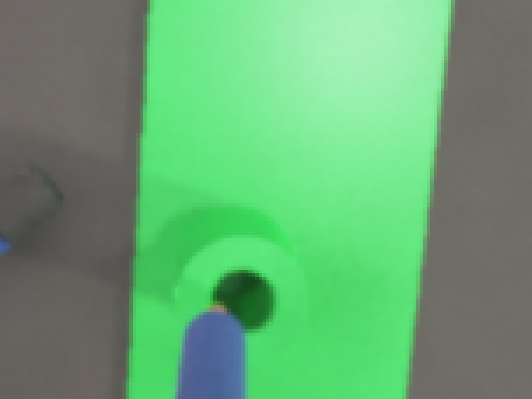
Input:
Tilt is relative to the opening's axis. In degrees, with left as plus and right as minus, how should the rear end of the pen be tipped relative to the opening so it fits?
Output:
-3°
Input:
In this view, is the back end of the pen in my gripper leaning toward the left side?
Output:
Yes
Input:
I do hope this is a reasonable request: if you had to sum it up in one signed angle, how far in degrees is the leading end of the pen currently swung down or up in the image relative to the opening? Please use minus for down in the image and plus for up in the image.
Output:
+3°
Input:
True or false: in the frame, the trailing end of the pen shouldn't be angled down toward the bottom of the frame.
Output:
True
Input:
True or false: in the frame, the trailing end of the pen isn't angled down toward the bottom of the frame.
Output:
False
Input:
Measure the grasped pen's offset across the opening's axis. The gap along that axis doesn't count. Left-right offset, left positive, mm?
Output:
5 mm
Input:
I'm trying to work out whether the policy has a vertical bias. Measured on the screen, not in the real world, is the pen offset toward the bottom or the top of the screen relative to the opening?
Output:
Top
